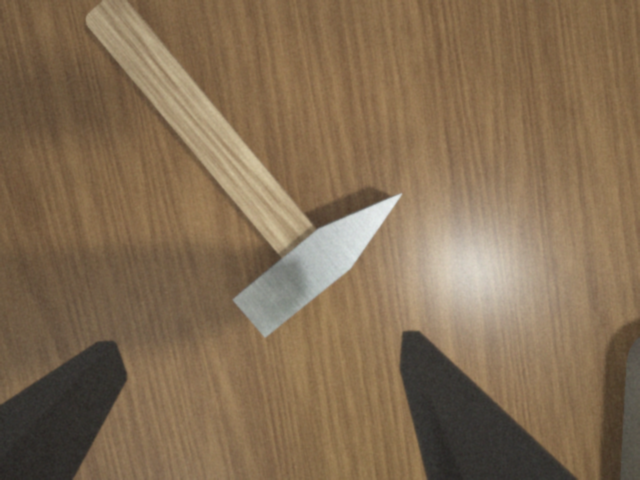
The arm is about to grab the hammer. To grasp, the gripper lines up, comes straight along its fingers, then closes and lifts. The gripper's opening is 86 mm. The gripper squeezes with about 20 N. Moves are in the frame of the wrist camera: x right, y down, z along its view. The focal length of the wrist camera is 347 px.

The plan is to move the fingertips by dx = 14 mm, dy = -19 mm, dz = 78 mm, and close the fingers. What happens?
It's held firmly, and lifts cleanly.

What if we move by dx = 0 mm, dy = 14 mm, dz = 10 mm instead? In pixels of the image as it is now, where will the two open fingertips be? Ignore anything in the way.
(139, 388) and (393, 380)

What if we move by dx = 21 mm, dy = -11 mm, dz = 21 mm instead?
(209, 308) and (443, 300)

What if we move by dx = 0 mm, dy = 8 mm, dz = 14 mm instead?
(145, 368) and (391, 360)

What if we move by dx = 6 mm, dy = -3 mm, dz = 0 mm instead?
(142, 347) and (420, 338)
